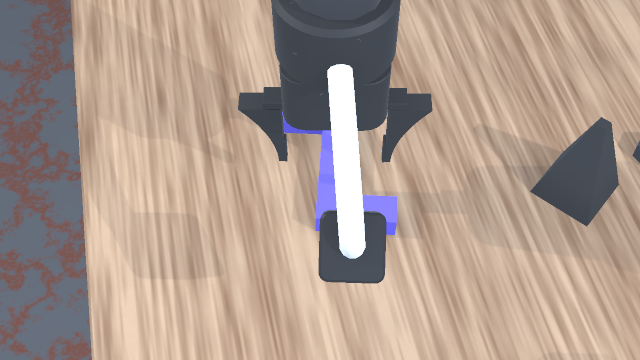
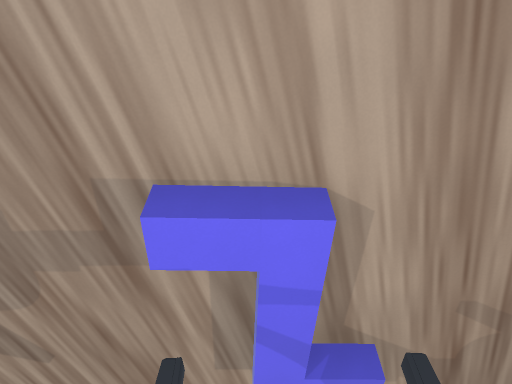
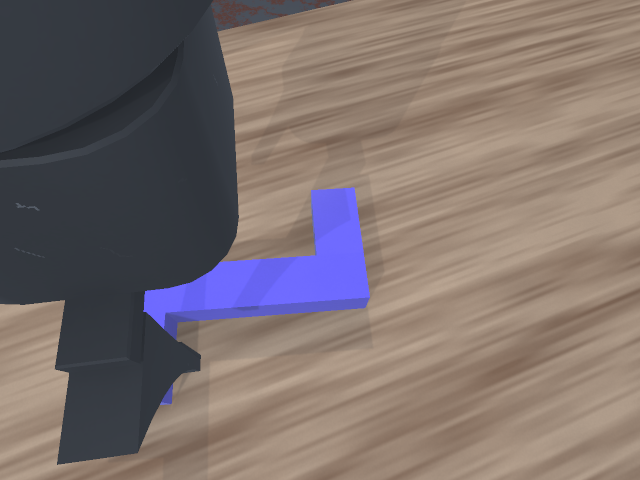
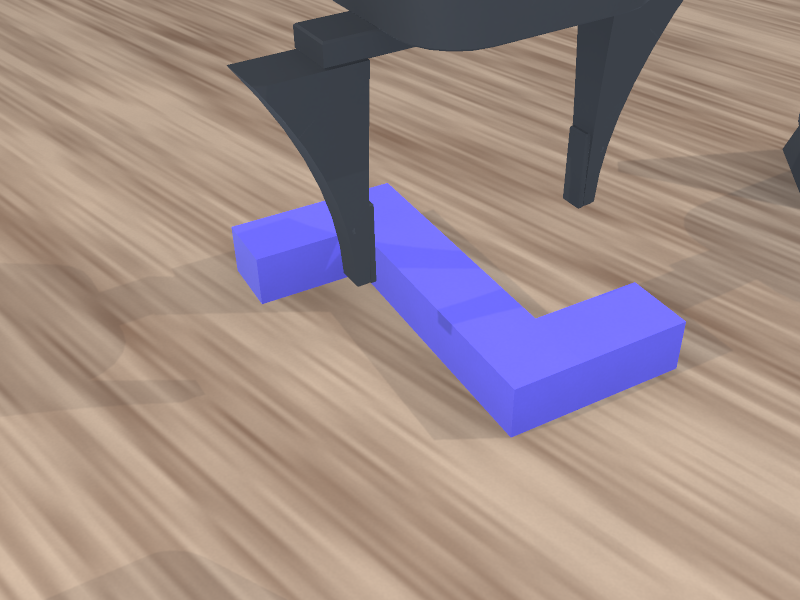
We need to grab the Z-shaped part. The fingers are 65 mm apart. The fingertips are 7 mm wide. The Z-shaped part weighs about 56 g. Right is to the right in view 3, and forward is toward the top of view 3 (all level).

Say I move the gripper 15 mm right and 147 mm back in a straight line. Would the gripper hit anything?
Yes
